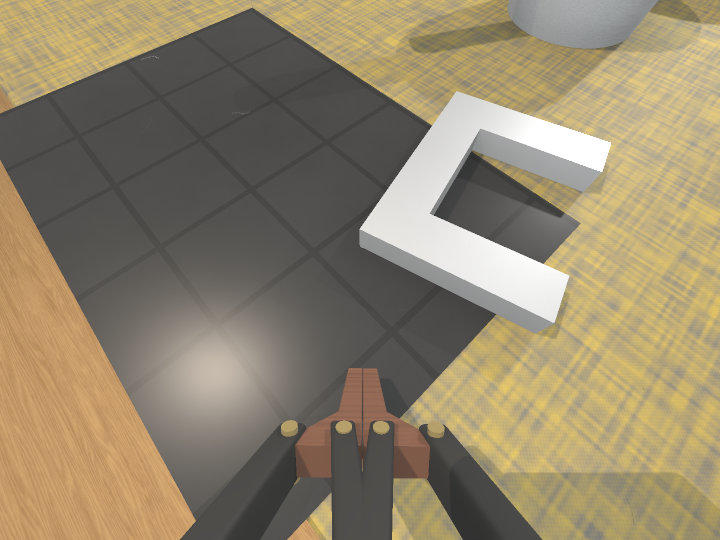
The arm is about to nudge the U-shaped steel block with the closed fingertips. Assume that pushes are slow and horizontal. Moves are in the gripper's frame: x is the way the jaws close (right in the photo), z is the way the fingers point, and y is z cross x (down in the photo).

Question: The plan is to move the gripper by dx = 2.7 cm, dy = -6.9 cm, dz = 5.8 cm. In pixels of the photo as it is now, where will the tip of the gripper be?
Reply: [414, 199]

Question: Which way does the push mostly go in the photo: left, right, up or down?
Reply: up

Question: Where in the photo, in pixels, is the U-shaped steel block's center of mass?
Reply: [473, 186]

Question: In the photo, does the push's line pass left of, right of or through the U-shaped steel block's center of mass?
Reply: Left of it

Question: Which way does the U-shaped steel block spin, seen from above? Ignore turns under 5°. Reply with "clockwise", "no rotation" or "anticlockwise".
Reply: clockwise
